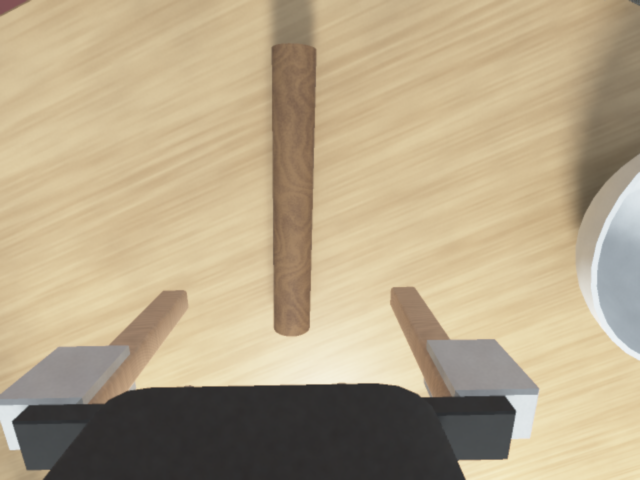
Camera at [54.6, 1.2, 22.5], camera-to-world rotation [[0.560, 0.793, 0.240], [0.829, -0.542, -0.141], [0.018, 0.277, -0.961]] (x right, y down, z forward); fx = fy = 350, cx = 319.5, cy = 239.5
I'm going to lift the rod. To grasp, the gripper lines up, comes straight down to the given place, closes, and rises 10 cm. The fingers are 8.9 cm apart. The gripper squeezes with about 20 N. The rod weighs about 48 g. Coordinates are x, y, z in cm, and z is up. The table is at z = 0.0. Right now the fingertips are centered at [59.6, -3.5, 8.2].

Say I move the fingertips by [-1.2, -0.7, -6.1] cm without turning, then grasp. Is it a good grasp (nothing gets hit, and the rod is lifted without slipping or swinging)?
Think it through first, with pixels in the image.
Open fingertips: [201, 245] and [349, 243]
Their height above the table: 2.2 cm
Way in: clear.
The fingers overlap it by 0.3 cm from their tips.
They meet a corner or a slope.
That's too steep for friction to hold.
Answer: No.
